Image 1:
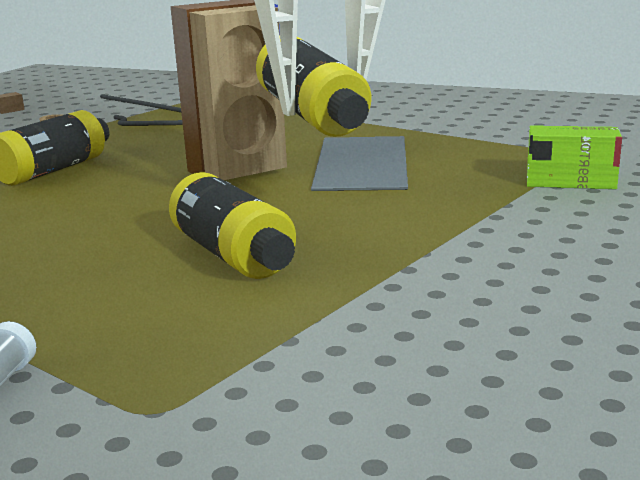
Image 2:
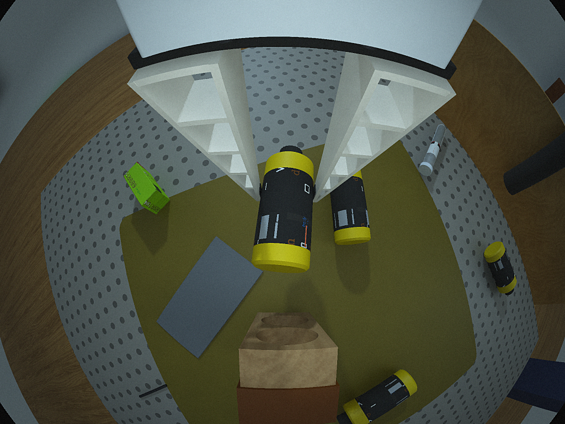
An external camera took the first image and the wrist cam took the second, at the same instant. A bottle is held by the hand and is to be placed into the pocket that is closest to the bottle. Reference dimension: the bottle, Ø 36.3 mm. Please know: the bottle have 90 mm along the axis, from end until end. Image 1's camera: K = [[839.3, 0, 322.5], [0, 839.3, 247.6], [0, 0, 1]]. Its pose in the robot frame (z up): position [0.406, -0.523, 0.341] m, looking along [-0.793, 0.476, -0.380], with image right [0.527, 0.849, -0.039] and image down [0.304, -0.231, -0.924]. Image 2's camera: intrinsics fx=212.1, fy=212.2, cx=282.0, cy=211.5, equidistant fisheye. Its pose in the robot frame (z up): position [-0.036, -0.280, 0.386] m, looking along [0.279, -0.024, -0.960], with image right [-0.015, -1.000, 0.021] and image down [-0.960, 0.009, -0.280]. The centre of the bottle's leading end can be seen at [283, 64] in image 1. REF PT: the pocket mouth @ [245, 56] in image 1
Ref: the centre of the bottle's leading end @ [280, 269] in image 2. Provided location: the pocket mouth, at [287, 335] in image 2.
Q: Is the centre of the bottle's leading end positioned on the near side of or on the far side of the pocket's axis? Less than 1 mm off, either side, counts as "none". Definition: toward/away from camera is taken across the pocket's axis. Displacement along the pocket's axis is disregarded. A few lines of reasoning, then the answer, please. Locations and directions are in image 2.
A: Image 2: leading end at [280, 269], pocket at [287, 335]
Image 1: leading end at [283, 64], pocket at [245, 56]
Let g be the gap along the axis, d the offset away from image 2's camera, and s the offset to the right in image 2
s ≈ -4.5 mm
In image 2 it looks 40.6 mm out along the axis: 0.96 g + 0.29 d = 40.6
In image 1 it looks -1.8 mm across the axis (down is positive): 0.94 d + 0.33 s = -1.8
Solving: g = 42.4 mm, d = -0.3 mm
So: none
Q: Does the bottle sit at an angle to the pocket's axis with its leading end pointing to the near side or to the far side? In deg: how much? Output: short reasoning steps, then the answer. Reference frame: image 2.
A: If it were straight, the bottle would be seen about 91° from end-on
It's seen about 98° from end-on
Its rear end leans 98 - 91 = 7° to the far side, so its leading end points to the near side
So: Near side, 7°
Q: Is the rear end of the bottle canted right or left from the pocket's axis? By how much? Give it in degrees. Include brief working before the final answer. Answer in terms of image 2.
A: Leading end at [280, 269]
50 mm back along its center line: [286, 197]
If it were straight, that would be at [280, 193]
The difference has a component of 6.5 px right
At about 1.46 px/mm, that's 6.5 / 1.46 = 4.5 mm
Its rear end leans asin(4.5 / 50) = 5° that way, so its leading end points left
So: Right, 5°
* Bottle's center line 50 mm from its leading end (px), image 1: [319, 89]
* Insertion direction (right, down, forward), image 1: [-0.51, -0.31, 0.80]
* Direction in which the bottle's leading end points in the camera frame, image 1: [-0.43, -0.44, 0.79]
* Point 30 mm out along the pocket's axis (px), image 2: [287, 289]
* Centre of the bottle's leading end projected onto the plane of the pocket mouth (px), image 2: [279, 335]
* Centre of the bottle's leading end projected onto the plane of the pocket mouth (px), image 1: [251, 55]
